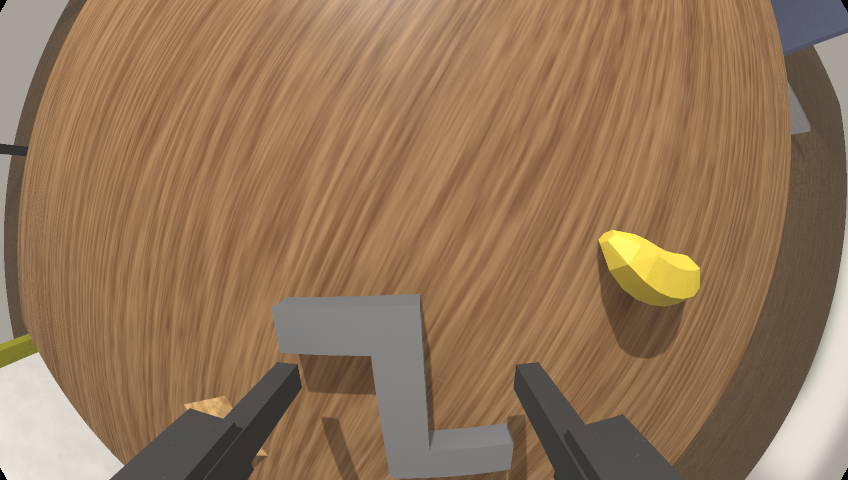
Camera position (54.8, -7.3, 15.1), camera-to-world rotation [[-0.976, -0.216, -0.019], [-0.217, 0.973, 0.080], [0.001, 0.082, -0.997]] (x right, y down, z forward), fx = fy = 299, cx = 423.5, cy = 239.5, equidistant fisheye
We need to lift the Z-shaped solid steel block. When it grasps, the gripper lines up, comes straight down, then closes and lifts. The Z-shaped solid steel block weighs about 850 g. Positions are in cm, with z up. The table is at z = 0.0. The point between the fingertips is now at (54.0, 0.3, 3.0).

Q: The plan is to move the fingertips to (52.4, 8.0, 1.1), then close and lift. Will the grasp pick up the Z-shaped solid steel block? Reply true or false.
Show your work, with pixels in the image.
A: Open fingertips: (330, 459) and (489, 461)
Their height above the table: 1.1 cm
Way in: a finger hits the Z-shaped solid steel block at (510, 461).
Answer: false
